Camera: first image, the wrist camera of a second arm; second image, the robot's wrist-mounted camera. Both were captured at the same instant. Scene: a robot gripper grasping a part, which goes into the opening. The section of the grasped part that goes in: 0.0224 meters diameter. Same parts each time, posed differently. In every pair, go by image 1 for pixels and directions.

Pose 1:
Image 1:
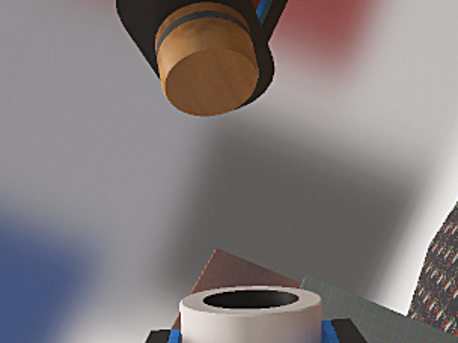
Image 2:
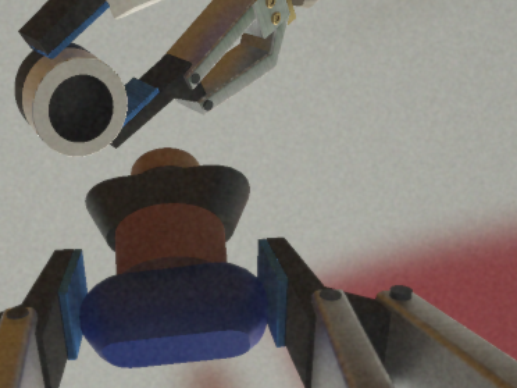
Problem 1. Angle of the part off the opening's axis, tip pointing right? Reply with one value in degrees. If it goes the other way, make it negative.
8
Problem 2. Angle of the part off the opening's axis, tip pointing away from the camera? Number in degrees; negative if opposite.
-32
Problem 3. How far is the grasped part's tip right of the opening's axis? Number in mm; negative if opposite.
-8

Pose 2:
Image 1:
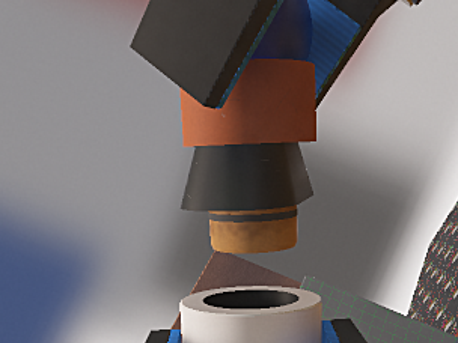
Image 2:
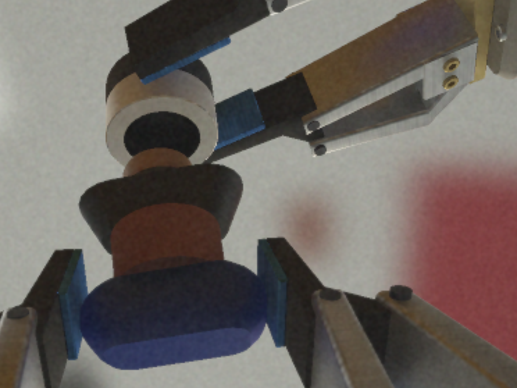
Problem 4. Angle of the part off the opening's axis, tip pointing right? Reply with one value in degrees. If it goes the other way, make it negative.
1
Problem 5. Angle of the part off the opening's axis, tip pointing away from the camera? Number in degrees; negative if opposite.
3
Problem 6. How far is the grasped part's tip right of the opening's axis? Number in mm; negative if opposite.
1
